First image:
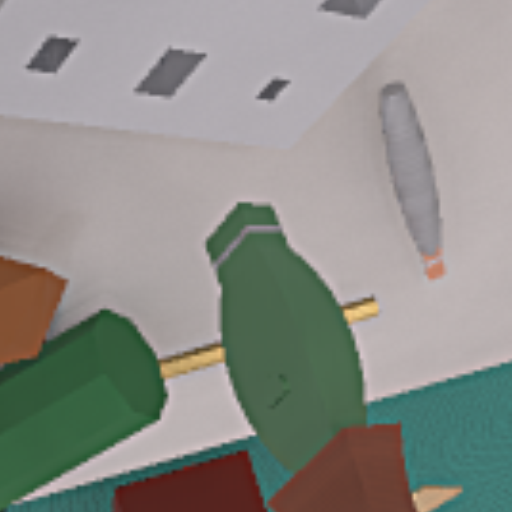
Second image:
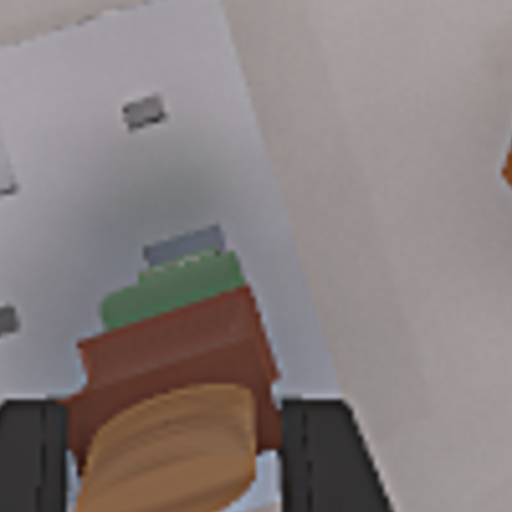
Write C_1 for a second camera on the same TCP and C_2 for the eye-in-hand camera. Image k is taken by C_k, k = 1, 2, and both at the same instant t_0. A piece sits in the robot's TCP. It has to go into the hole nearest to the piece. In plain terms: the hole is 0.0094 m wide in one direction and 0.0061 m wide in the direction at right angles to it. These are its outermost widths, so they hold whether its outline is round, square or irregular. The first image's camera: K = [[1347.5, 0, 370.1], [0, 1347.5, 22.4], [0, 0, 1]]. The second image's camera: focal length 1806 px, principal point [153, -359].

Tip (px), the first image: [237, 222]
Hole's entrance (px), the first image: [169, 73]
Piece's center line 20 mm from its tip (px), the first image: [292, 362]
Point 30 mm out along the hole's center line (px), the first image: [237, 264]
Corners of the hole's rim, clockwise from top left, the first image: [169, 48], [207, 54], [170, 97], [132, 92]
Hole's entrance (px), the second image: [188, 261]
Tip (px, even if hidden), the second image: [186, 280]
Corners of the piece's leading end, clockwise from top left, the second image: [142, 269], [215, 245], [229, 292], [157, 316]
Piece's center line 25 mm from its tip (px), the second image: [180, 338]
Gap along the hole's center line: 23.8 mm
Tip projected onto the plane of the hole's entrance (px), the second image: [182, 240]
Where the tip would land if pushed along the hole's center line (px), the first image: [184, 75]
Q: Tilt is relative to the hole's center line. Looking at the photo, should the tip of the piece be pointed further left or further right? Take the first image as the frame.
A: It should be pointed further right.
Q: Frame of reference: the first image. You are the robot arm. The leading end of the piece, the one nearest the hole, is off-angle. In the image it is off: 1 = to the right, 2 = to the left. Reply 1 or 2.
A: 2
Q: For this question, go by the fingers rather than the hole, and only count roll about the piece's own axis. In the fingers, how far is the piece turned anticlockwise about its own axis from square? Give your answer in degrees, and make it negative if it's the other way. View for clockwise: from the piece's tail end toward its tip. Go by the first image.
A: 18
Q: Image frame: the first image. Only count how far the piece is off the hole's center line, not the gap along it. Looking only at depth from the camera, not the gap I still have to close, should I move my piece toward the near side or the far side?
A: Toward the near side.
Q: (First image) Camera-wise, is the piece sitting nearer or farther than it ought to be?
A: farther
